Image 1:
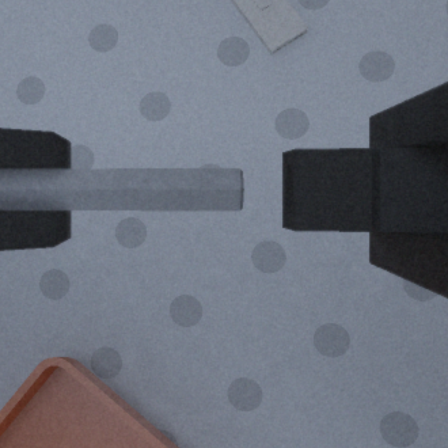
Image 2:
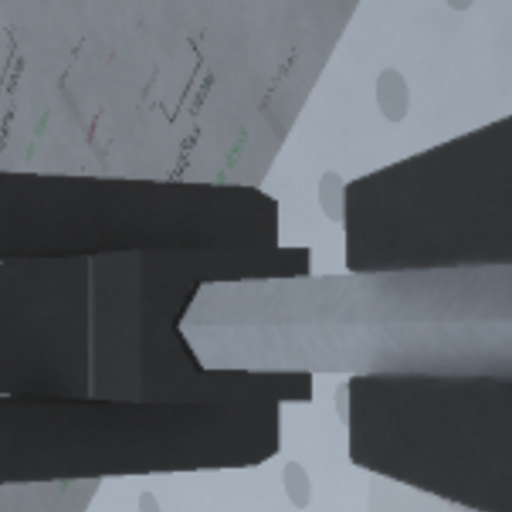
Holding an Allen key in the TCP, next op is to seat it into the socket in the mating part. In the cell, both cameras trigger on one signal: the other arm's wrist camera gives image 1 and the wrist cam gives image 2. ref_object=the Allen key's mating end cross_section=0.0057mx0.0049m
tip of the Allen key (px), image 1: [241, 189]
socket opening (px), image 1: [288, 190]
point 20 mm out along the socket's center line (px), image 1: [114, 190]
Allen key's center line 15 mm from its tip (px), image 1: [109, 189]
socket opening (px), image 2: [225, 325]
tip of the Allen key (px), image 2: [225, 325]
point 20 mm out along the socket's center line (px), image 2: [390, 322]
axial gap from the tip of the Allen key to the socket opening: 5.4 mm
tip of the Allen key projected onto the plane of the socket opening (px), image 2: [187, 326]
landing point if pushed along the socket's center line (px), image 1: [291, 189]
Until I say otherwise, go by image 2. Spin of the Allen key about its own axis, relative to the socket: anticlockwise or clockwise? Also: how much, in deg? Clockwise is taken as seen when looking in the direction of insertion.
0.7° anticlockwise
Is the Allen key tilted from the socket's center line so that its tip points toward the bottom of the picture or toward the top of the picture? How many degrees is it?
0.0°
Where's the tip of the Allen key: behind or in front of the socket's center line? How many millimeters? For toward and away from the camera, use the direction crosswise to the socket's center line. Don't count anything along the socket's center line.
2.3 mm in front
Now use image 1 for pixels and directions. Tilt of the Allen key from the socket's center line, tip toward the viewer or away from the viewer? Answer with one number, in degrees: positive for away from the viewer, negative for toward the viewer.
0.0
